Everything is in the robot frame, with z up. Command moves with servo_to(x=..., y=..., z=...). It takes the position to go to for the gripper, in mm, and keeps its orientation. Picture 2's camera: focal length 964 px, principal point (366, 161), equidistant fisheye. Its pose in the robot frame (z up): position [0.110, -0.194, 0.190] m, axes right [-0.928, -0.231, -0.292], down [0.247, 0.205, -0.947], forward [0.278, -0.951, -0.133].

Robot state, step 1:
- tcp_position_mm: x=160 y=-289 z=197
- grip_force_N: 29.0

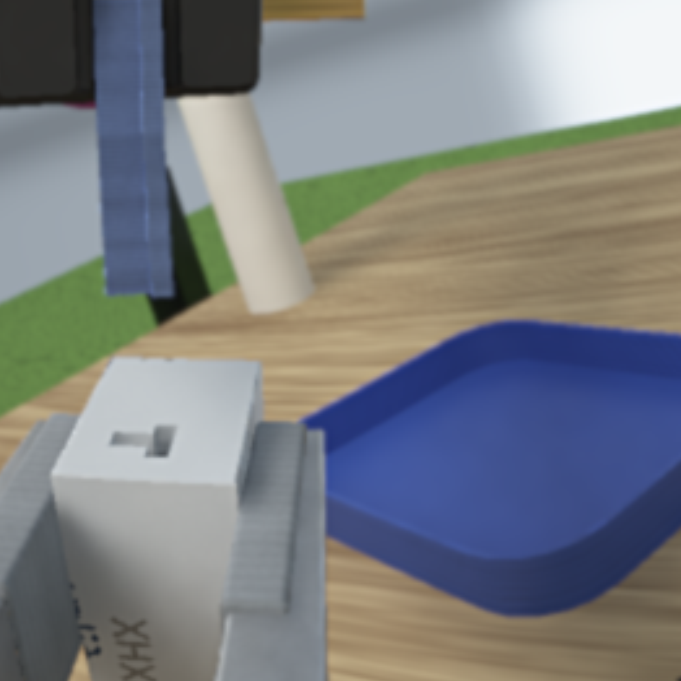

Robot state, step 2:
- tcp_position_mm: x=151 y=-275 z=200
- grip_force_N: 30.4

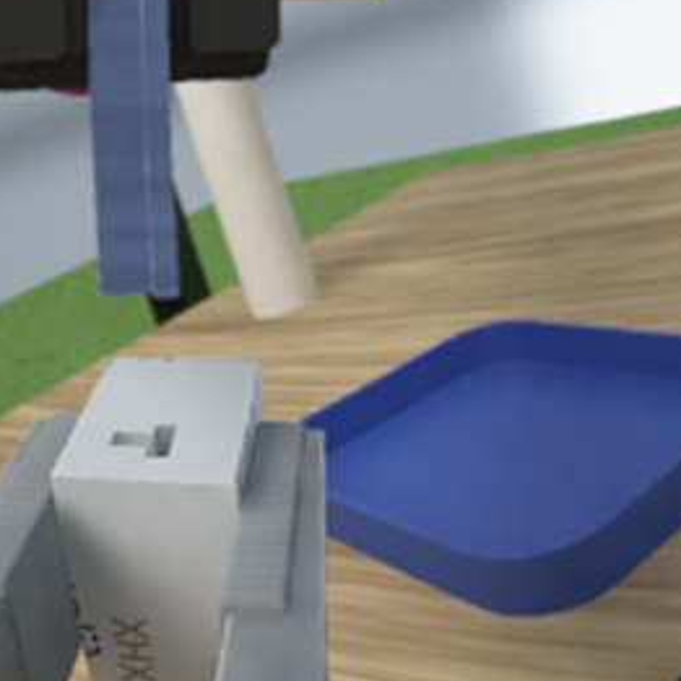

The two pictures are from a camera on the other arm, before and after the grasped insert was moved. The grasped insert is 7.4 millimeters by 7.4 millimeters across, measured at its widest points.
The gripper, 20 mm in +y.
servo_to(x=151, y=-255, z=200)
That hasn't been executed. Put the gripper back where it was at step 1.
servo_to(x=160, y=-289, z=197)
